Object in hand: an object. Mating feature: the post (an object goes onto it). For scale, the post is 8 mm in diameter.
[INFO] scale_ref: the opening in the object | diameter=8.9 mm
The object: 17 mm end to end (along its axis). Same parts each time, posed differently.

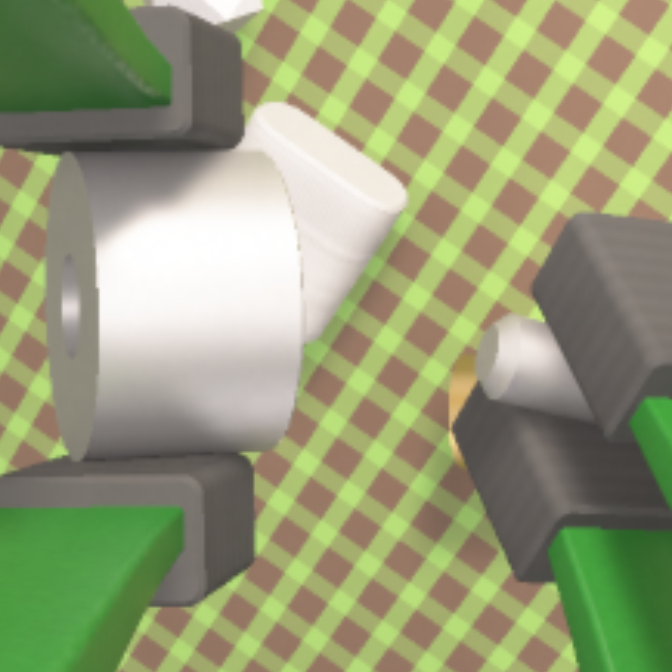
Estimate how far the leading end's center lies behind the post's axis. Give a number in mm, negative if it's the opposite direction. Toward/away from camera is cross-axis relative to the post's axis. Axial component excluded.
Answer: 3.4

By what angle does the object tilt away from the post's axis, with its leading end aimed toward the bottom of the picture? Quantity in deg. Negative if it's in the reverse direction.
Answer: -15.1

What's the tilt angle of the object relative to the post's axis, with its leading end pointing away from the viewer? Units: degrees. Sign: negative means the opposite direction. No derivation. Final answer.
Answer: 1.4

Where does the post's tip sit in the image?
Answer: (487, 353)

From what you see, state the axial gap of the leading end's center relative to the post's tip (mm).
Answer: 20.3

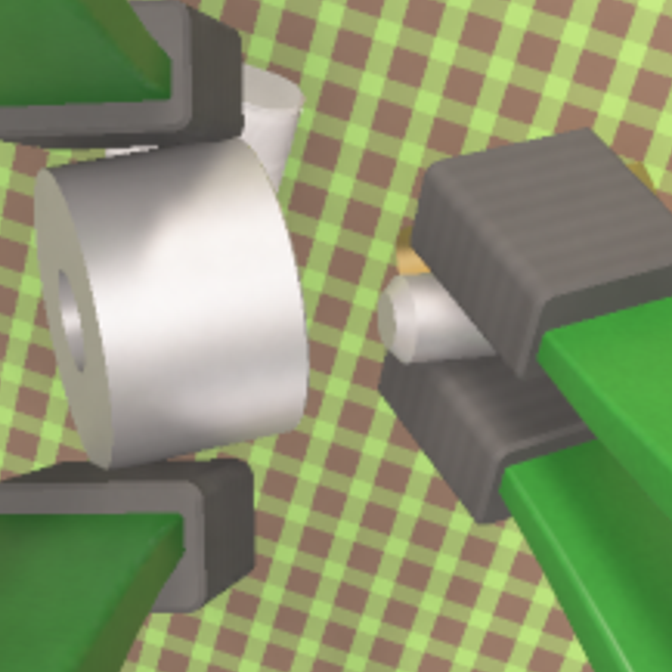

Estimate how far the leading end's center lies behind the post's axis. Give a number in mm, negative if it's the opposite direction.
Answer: 0.2

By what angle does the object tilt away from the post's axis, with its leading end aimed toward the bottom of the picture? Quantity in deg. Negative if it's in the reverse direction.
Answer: -6.8

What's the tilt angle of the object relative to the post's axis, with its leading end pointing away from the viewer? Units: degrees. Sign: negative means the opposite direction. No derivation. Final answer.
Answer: -0.5

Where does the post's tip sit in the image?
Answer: (386, 320)

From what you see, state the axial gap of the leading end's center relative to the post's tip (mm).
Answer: 11.3

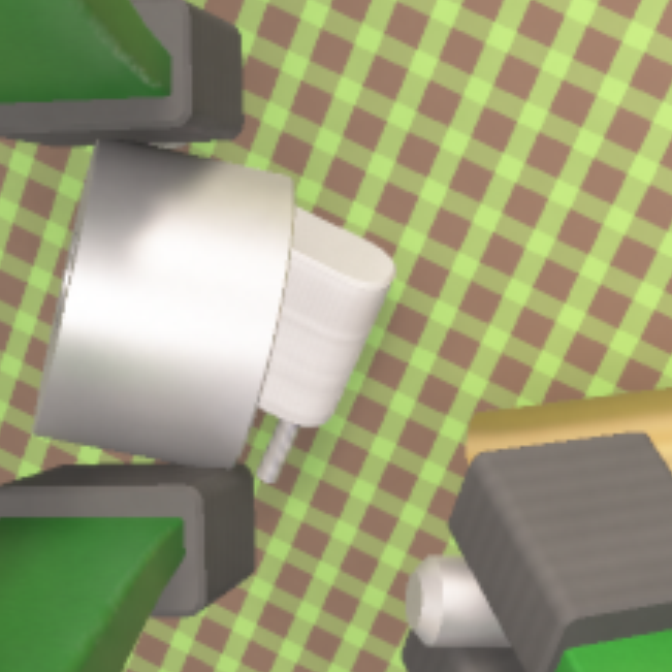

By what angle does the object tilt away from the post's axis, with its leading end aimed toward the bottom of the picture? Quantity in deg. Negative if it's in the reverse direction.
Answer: 8.7

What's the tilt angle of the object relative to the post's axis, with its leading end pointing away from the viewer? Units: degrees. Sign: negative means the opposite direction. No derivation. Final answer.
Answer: -4.2

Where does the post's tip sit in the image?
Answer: (413, 600)

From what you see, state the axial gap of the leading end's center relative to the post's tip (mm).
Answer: 15.6

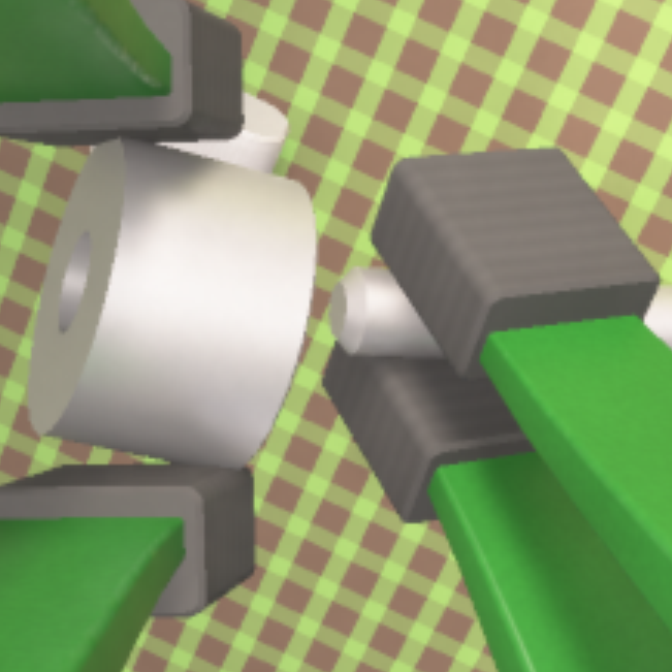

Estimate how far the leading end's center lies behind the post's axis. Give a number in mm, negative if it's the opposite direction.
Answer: -2.9

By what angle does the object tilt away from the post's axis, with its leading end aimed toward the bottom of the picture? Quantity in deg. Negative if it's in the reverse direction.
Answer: 10.1

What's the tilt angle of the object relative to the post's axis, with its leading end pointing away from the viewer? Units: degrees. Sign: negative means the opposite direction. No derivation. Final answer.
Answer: 1.4

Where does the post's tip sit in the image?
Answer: (337, 309)

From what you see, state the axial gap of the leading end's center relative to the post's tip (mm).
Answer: 8.0

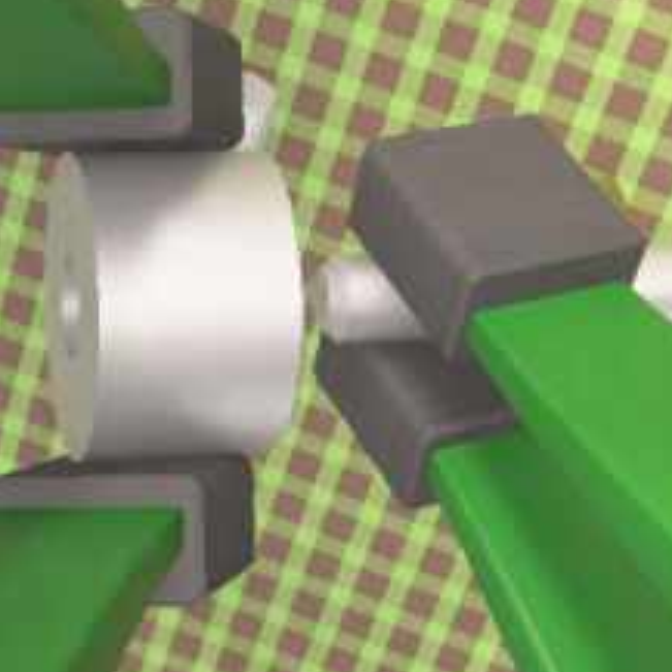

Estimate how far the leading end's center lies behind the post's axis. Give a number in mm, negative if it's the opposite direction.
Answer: 0.0

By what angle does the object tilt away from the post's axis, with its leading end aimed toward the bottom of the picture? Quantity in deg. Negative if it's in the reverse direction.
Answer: 0.0

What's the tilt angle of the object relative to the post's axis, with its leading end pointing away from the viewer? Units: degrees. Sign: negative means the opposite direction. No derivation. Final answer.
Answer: 0.0

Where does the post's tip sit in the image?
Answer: (320, 298)

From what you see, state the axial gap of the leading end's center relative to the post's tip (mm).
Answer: 5.3
